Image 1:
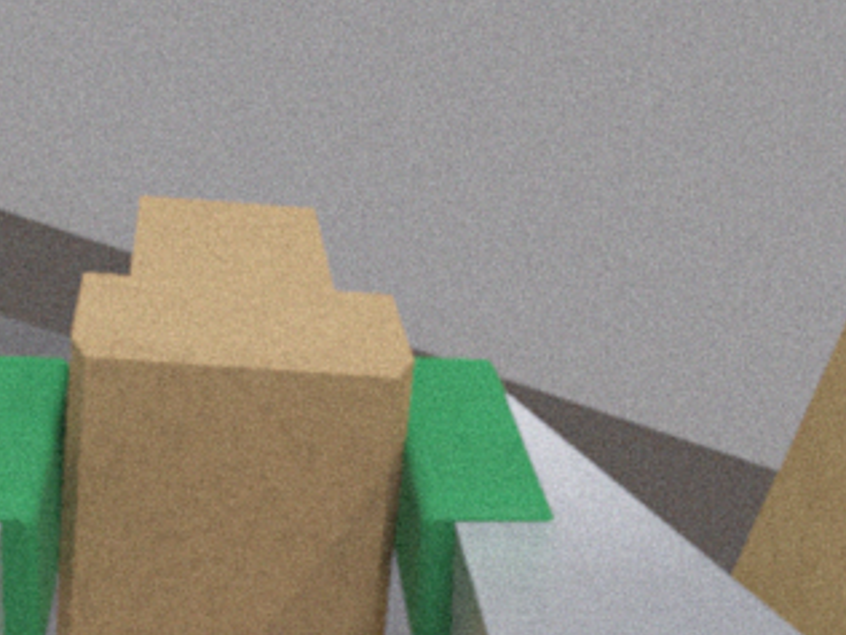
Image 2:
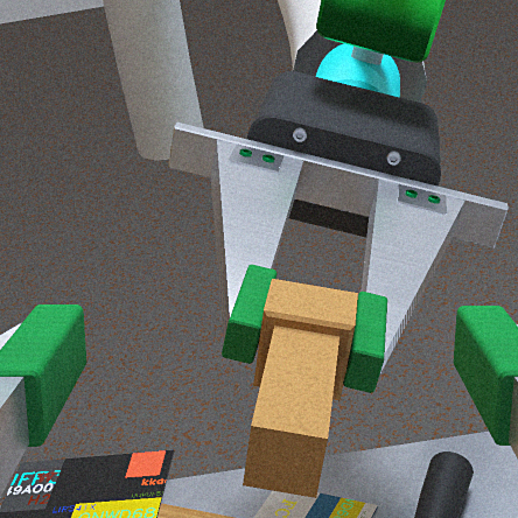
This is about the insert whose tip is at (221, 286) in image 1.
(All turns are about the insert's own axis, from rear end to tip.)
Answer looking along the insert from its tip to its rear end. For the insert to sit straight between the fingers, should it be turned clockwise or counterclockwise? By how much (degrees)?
clockwise, 4.1 degrees
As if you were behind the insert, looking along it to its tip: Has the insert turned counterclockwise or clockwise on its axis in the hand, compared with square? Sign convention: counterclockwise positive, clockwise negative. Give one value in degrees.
-4.1
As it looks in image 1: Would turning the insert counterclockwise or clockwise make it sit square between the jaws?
counterclockwise
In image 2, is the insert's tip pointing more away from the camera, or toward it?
toward
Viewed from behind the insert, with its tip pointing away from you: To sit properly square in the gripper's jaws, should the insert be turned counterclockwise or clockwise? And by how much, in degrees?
counterclockwise, 4.1 degrees
